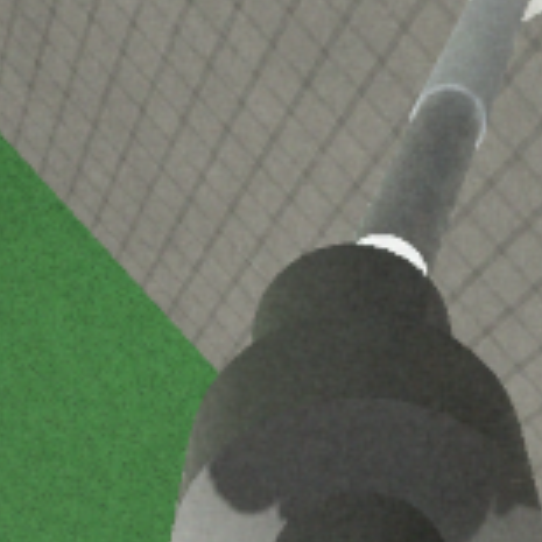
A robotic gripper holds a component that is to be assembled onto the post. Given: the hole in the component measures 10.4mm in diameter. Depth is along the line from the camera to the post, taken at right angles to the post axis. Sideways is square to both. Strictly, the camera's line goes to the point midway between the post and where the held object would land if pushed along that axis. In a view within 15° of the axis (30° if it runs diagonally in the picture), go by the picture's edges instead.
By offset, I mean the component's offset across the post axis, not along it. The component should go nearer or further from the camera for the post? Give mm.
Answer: Further, 1 mm.

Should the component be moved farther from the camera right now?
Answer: Yes

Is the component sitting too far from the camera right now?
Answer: No

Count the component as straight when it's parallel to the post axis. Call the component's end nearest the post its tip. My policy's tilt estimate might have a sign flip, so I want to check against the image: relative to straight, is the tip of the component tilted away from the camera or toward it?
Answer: The tip is tilted away from the camera.

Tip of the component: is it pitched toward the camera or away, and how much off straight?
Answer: Away, 4°

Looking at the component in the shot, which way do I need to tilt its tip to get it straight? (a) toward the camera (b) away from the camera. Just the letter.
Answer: a

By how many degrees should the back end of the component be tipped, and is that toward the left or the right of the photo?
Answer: 10°, toward the left.
